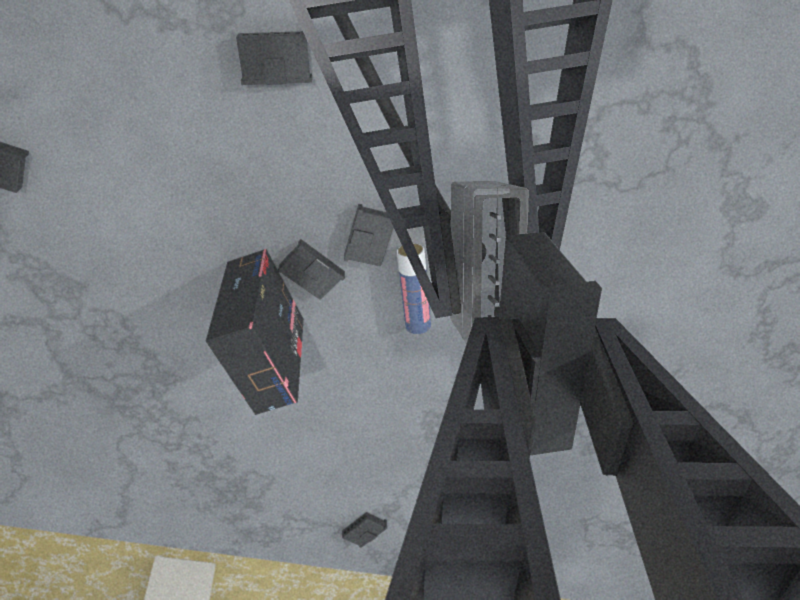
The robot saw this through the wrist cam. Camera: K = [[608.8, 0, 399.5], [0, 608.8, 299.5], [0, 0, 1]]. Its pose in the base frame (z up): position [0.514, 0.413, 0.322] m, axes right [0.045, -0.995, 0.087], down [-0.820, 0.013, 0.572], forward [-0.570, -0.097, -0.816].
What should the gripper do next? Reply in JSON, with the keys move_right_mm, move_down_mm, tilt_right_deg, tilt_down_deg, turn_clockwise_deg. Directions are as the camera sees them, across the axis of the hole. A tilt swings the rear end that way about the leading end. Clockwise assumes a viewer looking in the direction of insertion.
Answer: {"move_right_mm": 0.0, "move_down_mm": -3.2, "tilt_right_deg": -4, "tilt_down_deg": -17, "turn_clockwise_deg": 3}
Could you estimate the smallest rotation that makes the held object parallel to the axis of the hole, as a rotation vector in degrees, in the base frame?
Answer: [-4, 17, 2]
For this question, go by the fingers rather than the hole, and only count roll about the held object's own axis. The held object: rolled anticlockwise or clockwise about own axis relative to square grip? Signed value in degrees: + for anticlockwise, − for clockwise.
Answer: 1
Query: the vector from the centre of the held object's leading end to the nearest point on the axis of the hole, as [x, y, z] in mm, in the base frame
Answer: [3.0, 0.0, -1.1]
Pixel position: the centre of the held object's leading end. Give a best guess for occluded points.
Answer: (517, 307)
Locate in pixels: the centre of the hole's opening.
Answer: (499, 274)
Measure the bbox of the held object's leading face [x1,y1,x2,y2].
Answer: [493, 230, 545, 374]
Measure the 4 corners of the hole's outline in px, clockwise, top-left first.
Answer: (482, 198), (520, 197), (515, 345), (480, 346)
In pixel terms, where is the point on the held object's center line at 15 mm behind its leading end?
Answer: (551, 361)
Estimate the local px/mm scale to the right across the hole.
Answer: 5.2
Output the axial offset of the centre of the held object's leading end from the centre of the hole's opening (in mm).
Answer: 13 mm
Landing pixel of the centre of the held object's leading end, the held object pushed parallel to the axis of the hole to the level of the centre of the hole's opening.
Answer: (499, 290)
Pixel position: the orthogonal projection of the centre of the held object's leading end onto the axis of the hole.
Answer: (518, 289)
